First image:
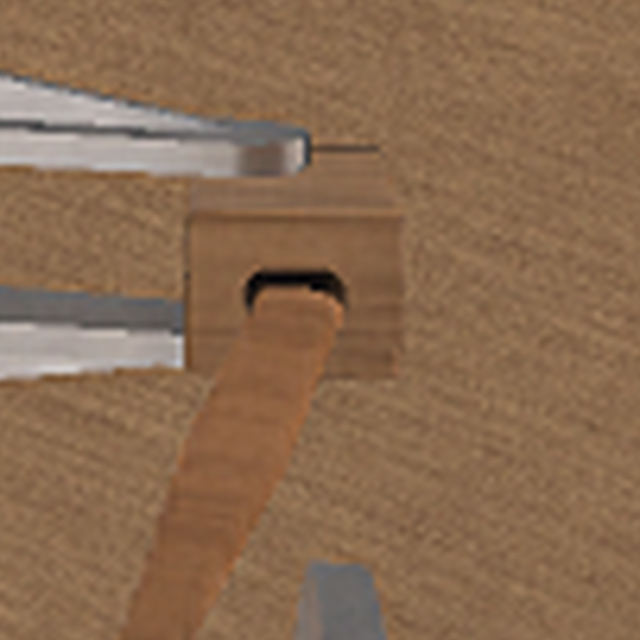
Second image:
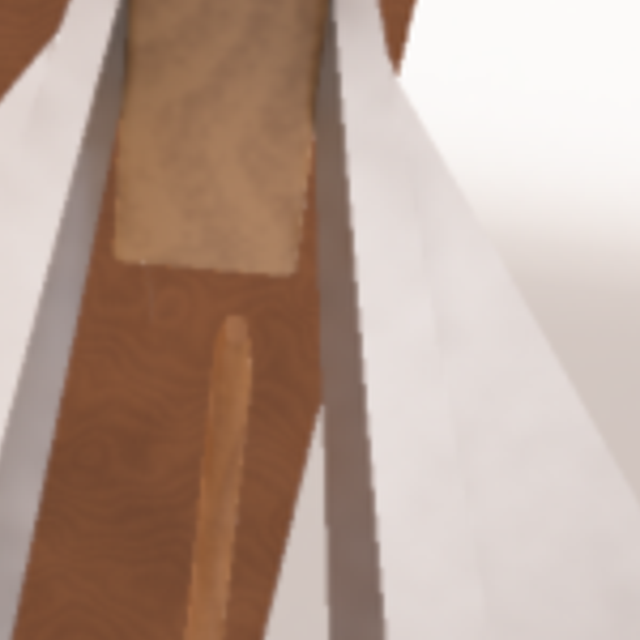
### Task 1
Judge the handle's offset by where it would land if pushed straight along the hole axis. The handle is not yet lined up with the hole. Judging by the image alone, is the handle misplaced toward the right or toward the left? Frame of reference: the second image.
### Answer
Toward the right

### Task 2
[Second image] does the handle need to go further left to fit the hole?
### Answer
yes

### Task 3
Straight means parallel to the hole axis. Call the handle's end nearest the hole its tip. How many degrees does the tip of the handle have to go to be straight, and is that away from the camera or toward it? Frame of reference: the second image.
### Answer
8°, toward the camera

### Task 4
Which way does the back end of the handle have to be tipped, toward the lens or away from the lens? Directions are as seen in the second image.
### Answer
Away from the lens
